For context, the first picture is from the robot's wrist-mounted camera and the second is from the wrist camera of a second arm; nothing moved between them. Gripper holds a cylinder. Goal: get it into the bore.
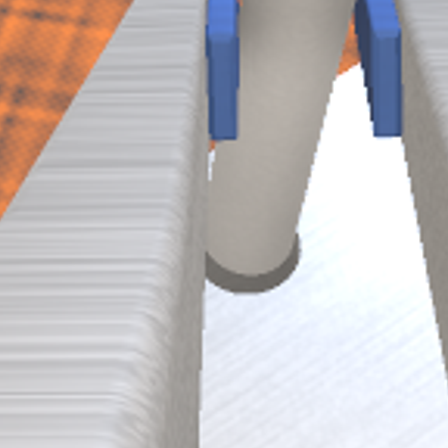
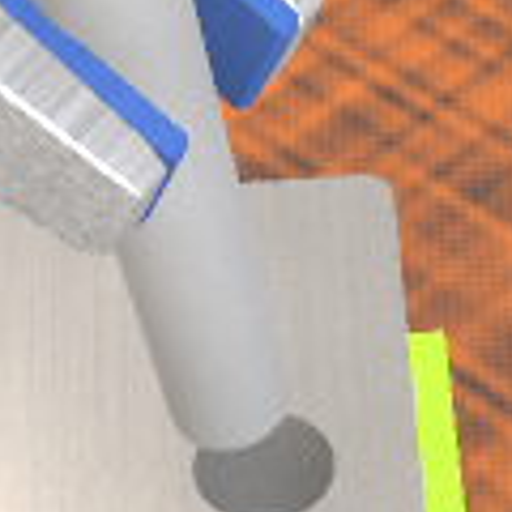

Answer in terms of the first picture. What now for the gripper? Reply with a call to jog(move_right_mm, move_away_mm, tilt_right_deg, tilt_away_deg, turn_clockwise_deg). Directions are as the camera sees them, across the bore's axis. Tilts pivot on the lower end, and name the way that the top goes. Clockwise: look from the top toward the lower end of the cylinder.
jog(-0.1, 2.7, -8, 3, 0)
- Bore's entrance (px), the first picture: (247, 247)
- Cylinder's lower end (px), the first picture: (247, 233)
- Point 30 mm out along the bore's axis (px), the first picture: (238, 68)
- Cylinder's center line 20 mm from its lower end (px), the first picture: (271, 120)
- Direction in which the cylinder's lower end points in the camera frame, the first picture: [-0.07, 0.71, 0.70]
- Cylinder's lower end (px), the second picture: (229, 398)
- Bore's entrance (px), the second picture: (264, 466)
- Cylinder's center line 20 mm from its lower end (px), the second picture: (179, 229)
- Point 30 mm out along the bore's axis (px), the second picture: (241, 181)
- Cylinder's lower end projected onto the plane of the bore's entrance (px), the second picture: (235, 454)
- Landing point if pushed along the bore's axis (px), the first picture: (248, 269)
